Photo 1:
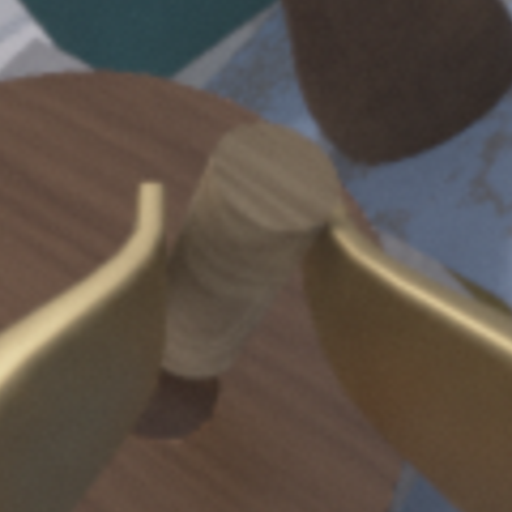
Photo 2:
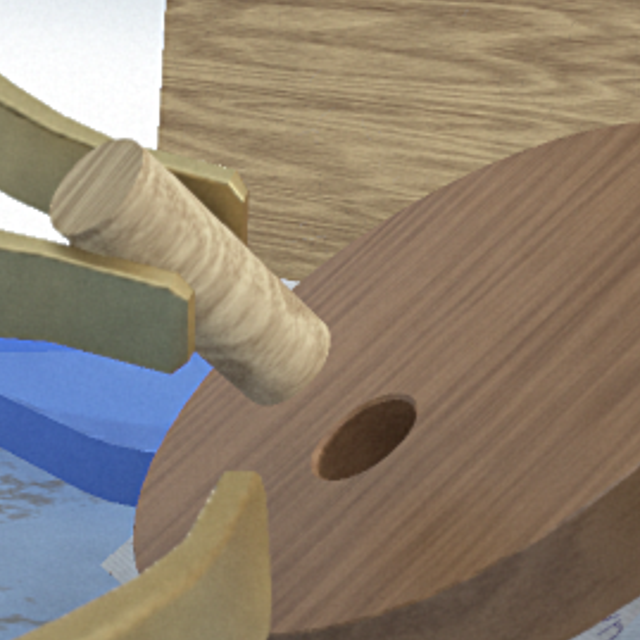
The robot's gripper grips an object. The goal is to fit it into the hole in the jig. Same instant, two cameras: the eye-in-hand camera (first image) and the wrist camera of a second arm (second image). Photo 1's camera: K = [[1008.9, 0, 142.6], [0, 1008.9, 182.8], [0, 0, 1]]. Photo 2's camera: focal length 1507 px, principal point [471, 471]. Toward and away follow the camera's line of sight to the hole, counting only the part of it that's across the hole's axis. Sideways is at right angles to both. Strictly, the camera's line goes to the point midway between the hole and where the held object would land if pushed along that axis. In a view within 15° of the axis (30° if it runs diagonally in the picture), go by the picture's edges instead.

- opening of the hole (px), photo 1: [164, 386]
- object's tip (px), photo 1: [191, 330]
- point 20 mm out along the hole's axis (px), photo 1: [156, 332]
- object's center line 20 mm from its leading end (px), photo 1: [230, 258]
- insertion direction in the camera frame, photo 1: [0.07, 0.54, 0.84]
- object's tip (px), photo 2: [286, 360]
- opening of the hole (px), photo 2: [363, 436]
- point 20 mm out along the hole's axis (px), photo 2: [288, 333]
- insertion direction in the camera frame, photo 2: [0.49, 0.70, 0.52]
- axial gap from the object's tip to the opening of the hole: 19 mm
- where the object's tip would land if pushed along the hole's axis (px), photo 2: [358, 457]
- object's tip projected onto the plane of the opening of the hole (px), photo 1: [195, 380]

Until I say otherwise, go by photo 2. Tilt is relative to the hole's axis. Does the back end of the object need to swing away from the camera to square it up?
Yes

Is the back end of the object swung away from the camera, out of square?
No

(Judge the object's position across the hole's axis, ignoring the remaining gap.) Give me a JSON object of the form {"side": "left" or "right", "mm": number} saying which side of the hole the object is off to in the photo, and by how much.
{"side": "left", "mm": 2}

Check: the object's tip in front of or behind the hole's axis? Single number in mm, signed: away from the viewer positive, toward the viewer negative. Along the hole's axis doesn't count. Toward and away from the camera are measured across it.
-4

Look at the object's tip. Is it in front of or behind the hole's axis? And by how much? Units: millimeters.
4 mm in front

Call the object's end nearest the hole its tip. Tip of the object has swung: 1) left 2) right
2

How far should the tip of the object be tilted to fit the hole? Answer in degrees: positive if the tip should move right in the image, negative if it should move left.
-9°

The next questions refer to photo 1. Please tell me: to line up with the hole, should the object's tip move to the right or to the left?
left
